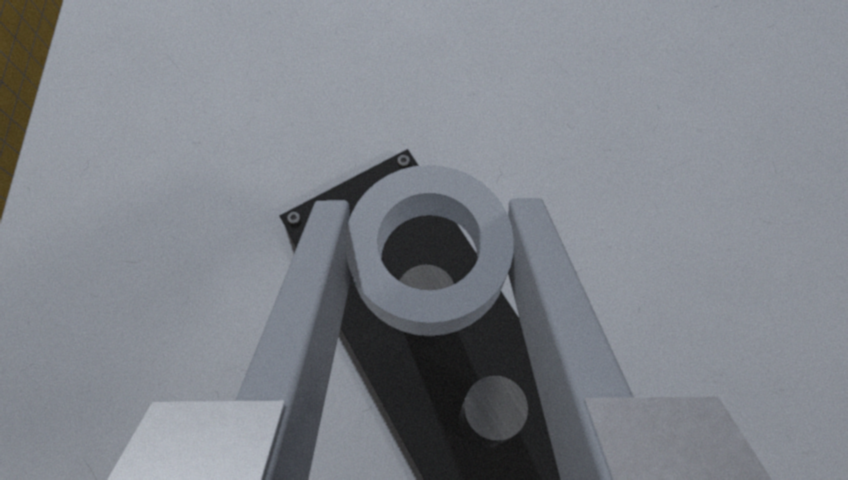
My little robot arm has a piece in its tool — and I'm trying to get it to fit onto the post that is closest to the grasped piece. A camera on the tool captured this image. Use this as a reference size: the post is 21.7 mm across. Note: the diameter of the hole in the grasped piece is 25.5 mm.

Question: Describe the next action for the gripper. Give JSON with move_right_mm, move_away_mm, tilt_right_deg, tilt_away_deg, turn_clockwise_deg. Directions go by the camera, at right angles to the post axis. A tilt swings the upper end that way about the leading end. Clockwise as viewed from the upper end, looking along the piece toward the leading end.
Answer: {"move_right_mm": -1.1, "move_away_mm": 10.9, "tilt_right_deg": 0, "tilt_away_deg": 0, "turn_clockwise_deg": 0}
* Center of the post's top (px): [425, 292]
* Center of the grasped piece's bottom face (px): [429, 259]
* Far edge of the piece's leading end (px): [428, 189]
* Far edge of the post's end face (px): [425, 264]
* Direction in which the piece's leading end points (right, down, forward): [0.02, 0.36, 0.93]
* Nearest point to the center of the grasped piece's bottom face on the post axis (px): [424, 221]
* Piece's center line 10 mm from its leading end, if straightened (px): [429, 245]
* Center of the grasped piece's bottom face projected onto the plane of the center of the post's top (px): [429, 321]
